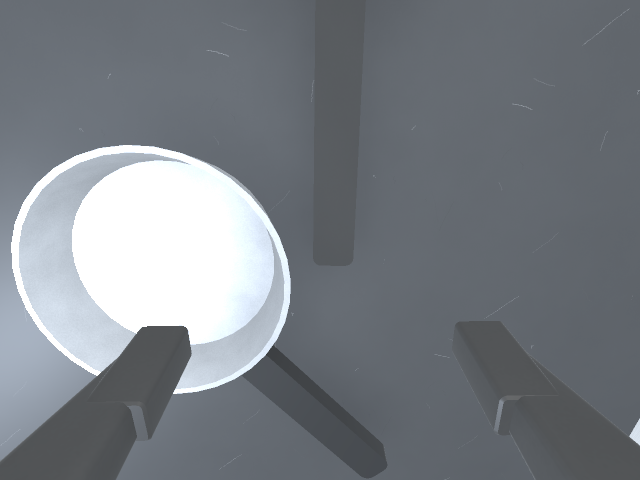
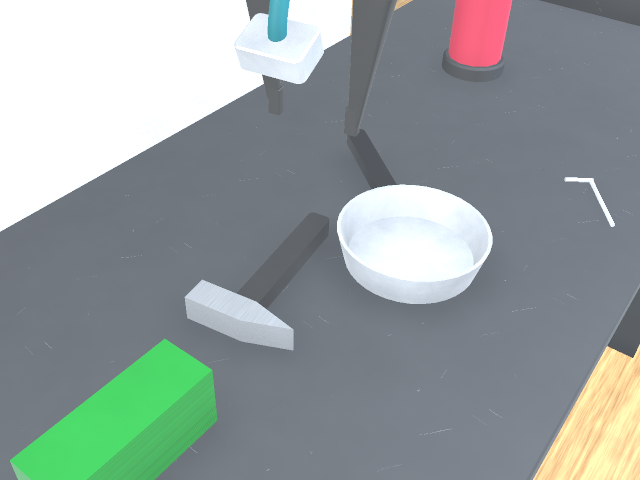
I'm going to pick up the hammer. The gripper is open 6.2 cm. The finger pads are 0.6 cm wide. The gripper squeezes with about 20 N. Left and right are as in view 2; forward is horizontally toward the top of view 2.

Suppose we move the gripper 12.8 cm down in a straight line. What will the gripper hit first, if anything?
The pan
